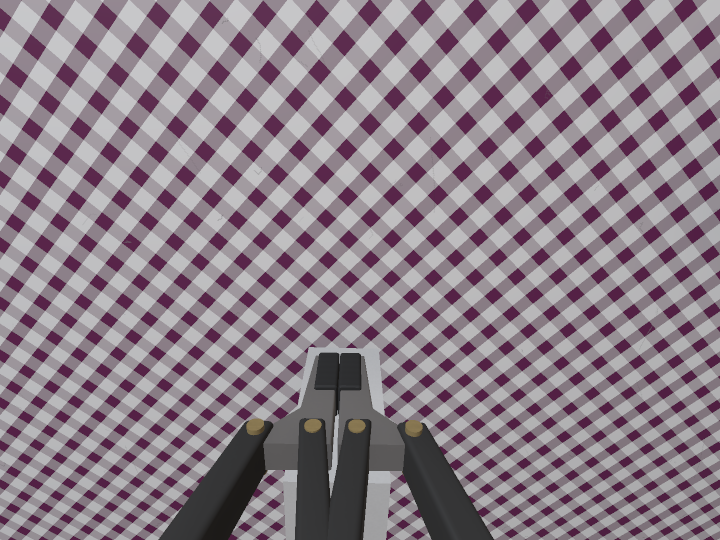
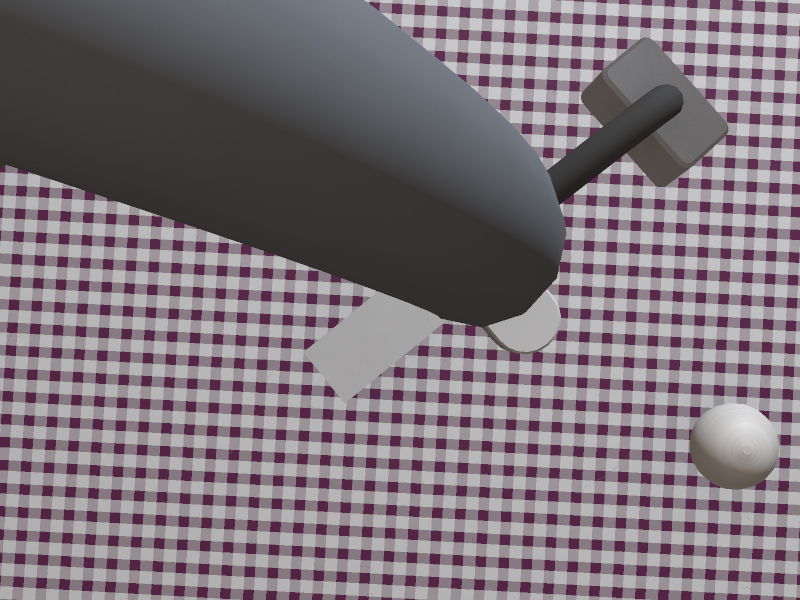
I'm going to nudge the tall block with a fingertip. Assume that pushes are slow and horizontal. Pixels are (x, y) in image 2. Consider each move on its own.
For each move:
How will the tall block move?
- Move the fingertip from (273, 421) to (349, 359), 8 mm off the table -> It slides along with almost no turn.
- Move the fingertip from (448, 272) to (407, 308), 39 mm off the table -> It slides along with almost no turn.
